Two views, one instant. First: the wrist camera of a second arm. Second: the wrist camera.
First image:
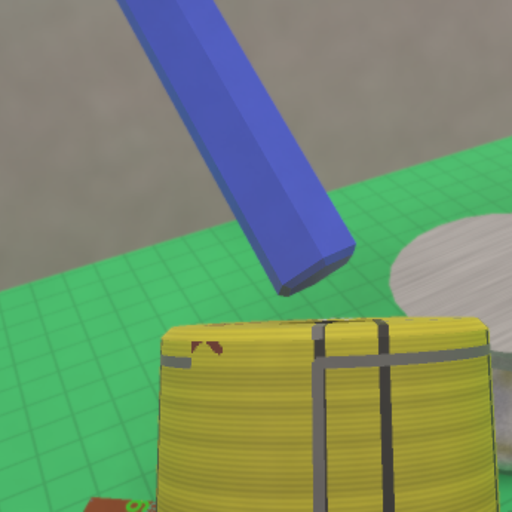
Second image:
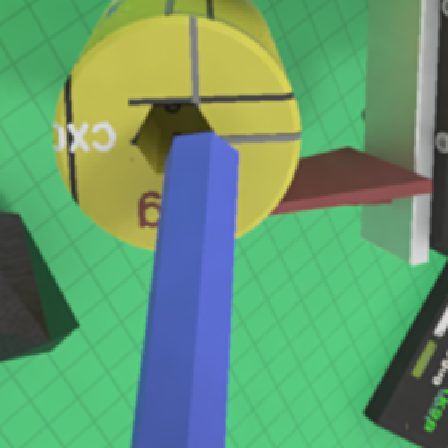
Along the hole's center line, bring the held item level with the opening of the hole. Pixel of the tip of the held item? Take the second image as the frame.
(202, 141)
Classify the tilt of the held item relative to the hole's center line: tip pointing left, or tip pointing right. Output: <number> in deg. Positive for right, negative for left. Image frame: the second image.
+3.2
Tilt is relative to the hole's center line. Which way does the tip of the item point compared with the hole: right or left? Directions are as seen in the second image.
Right
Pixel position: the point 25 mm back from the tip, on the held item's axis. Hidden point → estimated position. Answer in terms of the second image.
(192, 267)
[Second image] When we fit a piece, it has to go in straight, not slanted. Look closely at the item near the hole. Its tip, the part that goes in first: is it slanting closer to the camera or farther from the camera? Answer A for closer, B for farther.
A
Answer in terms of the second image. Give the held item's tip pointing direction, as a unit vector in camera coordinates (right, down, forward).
[0.06, -0.65, 0.76]
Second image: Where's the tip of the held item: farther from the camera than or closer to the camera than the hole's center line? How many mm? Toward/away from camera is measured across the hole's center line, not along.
0.5 mm farther
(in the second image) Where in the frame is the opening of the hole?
(175, 138)
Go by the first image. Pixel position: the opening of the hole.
(327, 321)
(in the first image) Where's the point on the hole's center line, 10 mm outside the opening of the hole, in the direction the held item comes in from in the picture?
(326, 252)
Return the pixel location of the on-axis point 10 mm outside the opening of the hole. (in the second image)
(174, 155)
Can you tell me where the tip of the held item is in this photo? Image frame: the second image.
(202, 152)
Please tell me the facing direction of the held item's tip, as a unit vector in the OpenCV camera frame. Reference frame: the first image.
[0.51, 0.81, -0.29]
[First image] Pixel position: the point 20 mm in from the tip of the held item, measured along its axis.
(254, 158)
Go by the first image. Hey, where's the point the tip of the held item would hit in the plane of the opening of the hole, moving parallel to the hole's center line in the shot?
(320, 323)
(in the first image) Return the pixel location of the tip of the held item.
(320, 275)
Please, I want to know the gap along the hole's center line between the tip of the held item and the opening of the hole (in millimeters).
6.5
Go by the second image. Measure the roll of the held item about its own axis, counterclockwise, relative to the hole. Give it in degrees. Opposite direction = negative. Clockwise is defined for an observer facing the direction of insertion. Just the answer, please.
+12.5
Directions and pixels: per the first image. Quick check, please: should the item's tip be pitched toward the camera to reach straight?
No
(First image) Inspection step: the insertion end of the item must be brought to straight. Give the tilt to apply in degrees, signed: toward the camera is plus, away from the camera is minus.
-6.6°
